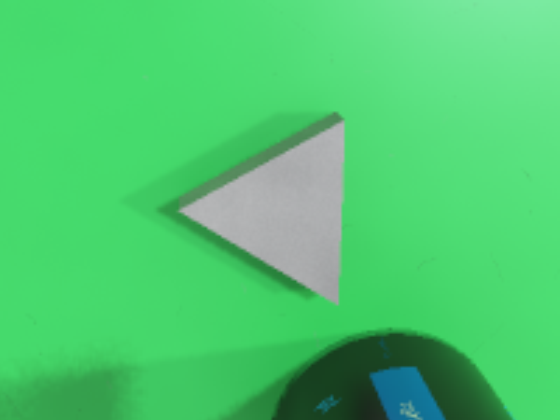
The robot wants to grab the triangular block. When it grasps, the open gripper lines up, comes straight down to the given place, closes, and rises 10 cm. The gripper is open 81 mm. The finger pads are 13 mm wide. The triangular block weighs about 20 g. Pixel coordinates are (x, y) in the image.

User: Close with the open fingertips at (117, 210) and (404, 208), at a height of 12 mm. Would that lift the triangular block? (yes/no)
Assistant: yes
